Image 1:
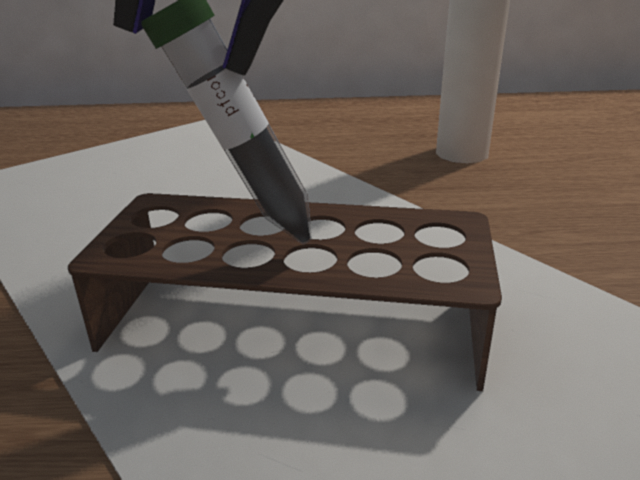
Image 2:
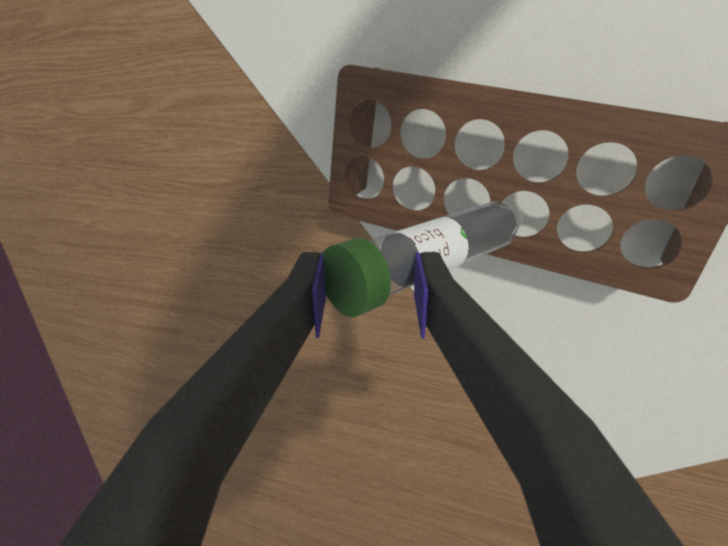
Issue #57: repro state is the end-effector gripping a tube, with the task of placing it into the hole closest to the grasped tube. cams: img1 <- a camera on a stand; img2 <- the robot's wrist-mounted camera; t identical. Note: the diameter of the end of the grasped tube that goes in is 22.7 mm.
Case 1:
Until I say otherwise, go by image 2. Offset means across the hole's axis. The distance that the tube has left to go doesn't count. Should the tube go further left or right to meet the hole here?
right
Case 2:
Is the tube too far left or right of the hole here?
left
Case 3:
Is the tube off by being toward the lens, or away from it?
Toward the lens, 1.6 mm.
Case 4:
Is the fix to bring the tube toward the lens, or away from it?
Away from the lens, 1.6 mm.
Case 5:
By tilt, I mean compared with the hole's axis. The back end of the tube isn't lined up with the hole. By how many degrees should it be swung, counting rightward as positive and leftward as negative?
+26°
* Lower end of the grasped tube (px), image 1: (306, 240)
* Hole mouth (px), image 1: (310, 257)
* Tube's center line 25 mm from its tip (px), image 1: (281, 197)
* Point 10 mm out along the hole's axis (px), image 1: (309, 239)
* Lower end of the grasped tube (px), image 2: (518, 216)
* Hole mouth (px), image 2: (522, 215)
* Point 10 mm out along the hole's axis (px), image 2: (521, 221)
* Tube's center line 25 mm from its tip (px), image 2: (490, 226)
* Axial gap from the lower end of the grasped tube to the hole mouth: 8.2 mm
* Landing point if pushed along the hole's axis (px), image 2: (520, 211)
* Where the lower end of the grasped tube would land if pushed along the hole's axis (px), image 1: (307, 255)
